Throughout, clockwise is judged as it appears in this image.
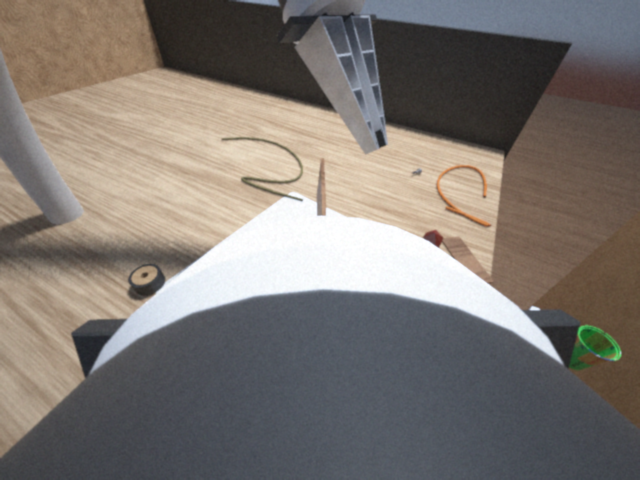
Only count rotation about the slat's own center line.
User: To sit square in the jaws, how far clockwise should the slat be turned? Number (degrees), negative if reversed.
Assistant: -7.5
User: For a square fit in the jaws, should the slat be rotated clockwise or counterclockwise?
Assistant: Counterclockwise
